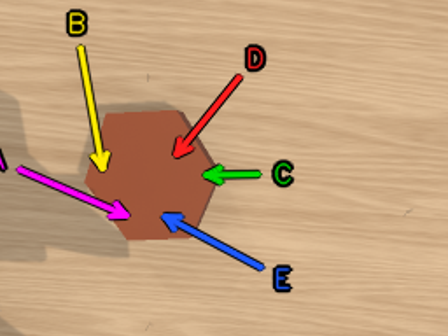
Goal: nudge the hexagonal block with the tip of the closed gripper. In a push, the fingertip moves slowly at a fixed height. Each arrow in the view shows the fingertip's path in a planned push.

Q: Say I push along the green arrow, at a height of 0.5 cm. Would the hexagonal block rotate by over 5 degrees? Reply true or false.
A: false
